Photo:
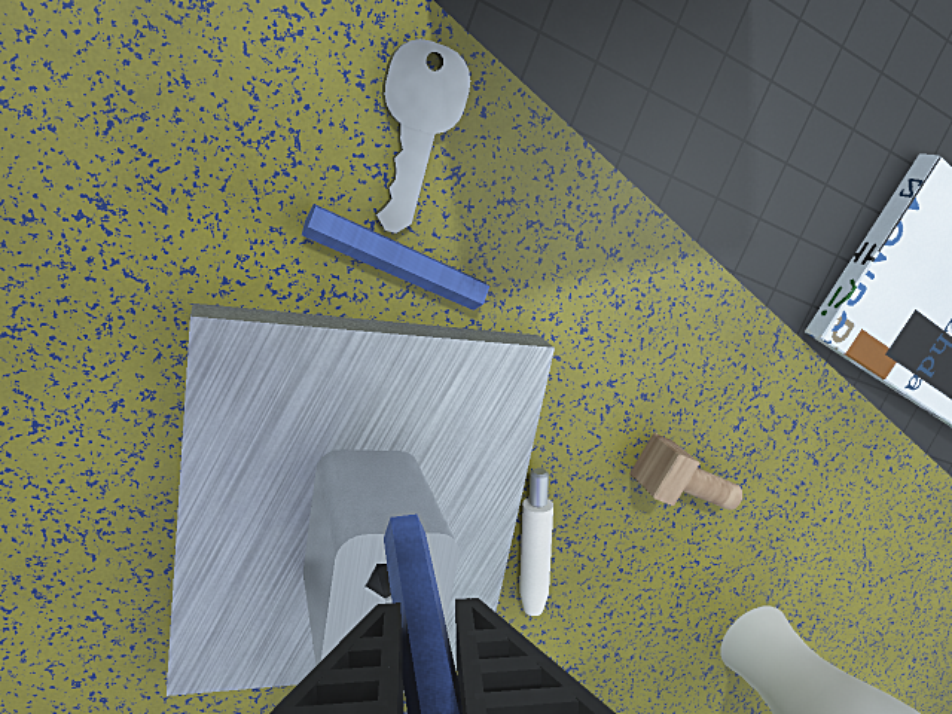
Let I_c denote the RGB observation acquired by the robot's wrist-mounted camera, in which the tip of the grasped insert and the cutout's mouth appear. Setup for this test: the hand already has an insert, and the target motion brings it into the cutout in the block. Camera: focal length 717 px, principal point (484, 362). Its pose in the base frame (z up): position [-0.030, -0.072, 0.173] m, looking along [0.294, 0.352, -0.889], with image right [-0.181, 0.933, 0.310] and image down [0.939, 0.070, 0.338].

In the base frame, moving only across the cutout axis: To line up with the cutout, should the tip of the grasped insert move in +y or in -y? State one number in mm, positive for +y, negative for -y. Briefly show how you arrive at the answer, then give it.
Move right ≈ -6.1 mm, along [-0.41, 0.91, 0.00]
Move away from the camera ≈ 17.6 mm, along [0.91, 0.41, 0.00]
y: -6.1 × 0.91 + 17.6 × 0.41 = 1.7 mm
So: 1.7

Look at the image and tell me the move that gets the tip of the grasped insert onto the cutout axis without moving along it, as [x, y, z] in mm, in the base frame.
[18.5, 1.6, 0.0]

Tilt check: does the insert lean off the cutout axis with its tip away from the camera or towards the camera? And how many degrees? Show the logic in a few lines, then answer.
Tip at (404, 530)
30 mm back along its center line: (426, 653)
If it were straight, that would be at (446, 639)
The difference has a component of 7.3 px away from the camera
At about 5.05 px/mm, that's 7.3 / 5.05 = 1.4 mm
Its rear end leans asin(1.4 / 30) = 3° that way, so its tip points towards the camera
So: Towards, 3 deg

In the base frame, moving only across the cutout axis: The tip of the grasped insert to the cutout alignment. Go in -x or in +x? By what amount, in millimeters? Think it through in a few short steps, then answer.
Move right ≈ -6.1 mm, along [-0.41, 0.91, 0.00]
Move away from the camera ≈ 17.6 mm, along [0.91, 0.41, 0.00]
x: -6.1 × -0.41 + 17.6 × 0.91 = 18.5 mm
So: +x, 18.5 mm

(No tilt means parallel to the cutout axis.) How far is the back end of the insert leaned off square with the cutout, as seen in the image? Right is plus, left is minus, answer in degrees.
-7°

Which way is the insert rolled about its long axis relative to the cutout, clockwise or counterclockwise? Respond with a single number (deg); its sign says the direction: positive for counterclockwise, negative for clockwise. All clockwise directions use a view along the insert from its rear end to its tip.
12

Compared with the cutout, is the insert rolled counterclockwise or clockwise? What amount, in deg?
Counterclockwise, 12 deg

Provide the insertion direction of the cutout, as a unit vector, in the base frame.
[0.00, 0.00, -1.00]

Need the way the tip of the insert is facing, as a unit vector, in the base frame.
[-0.09, 0.08, -0.99]

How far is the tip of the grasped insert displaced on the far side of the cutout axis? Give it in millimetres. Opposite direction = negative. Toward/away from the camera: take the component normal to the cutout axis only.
-17.6

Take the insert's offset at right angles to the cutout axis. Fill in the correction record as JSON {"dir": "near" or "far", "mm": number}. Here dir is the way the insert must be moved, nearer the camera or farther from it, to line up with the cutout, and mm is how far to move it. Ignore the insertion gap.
{"dir": "far", "mm": 17.6}
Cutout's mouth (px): (388, 580)
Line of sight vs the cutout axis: 38 deg
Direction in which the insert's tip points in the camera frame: [-0.21, -0.41, 0.89]
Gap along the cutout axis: 10.2 mm
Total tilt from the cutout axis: 7 deg
